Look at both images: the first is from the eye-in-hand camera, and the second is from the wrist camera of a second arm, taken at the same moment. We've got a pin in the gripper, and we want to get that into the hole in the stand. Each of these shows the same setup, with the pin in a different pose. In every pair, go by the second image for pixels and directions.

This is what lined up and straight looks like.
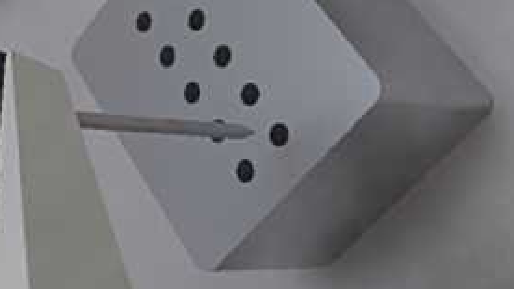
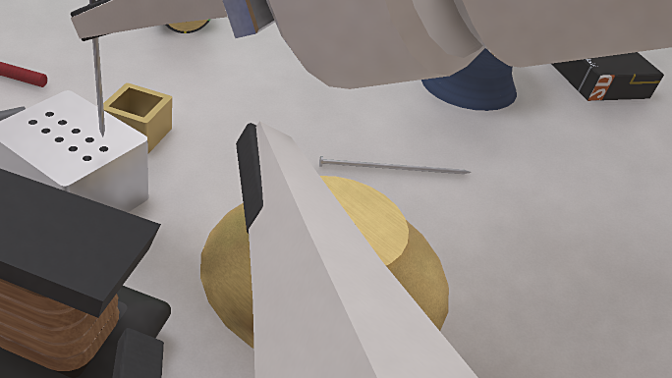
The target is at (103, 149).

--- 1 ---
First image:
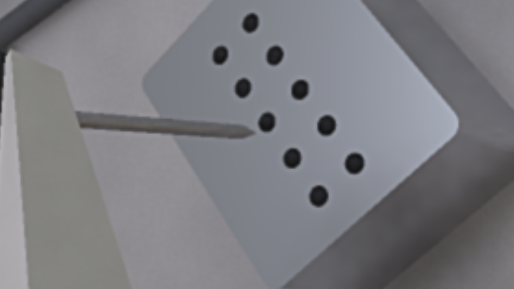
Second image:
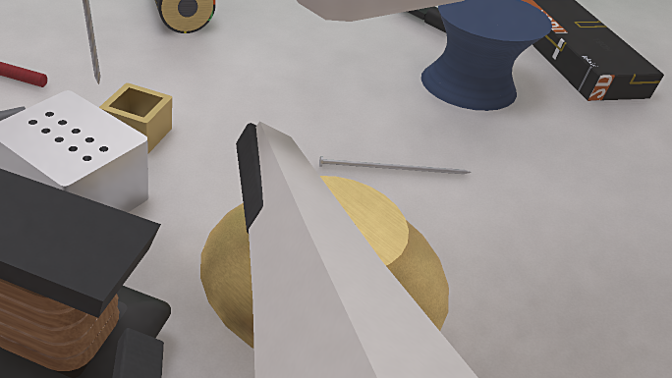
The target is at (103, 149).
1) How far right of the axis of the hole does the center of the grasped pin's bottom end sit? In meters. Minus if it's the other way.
0.0000
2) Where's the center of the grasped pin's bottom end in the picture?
(98, 84)

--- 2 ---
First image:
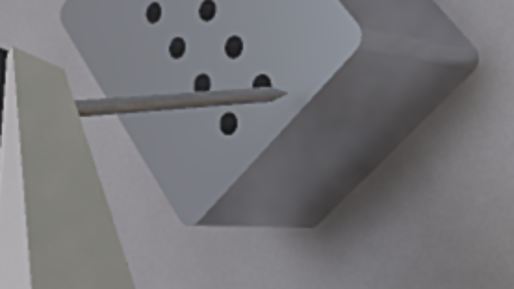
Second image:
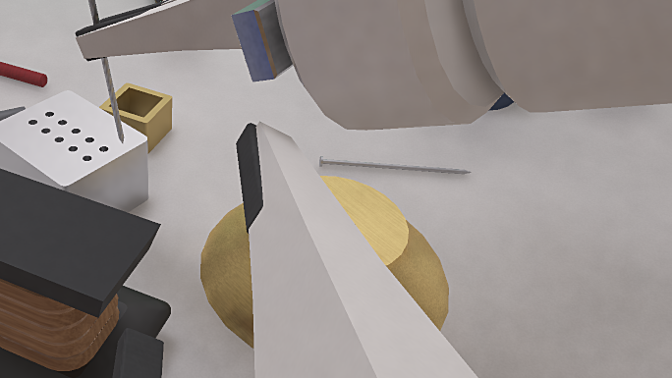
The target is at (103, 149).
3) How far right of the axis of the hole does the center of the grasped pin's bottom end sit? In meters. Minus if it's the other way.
0.0072
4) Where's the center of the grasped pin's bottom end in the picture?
(122, 143)

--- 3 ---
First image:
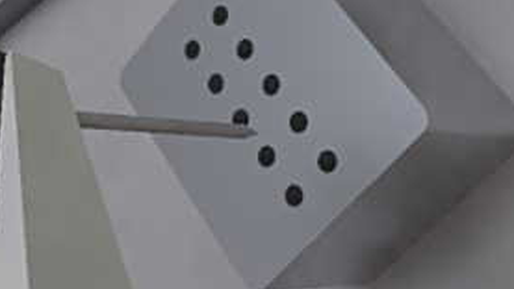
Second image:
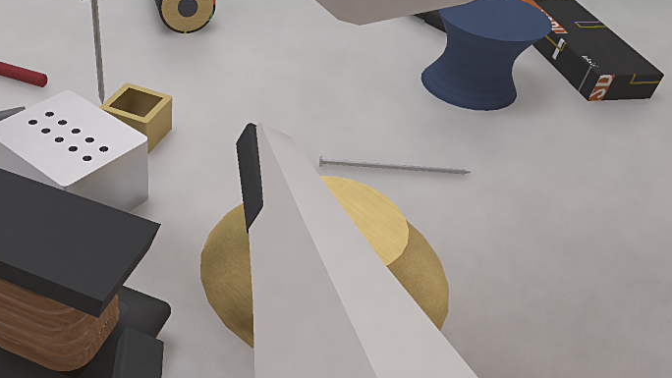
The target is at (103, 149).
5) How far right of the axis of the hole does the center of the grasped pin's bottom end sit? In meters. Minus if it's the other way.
0.0007
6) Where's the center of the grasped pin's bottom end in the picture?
(102, 104)

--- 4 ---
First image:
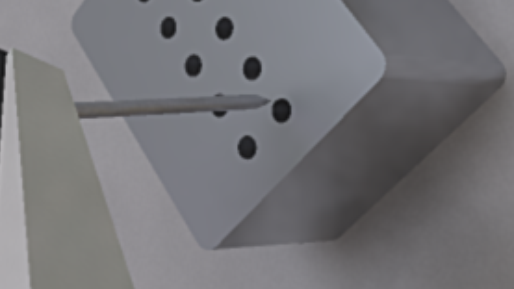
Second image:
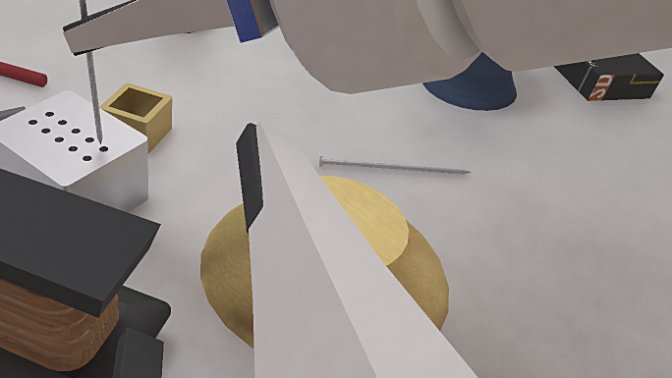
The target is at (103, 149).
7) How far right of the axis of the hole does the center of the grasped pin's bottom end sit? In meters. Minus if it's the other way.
-0.0010
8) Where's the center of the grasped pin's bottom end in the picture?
(100, 144)
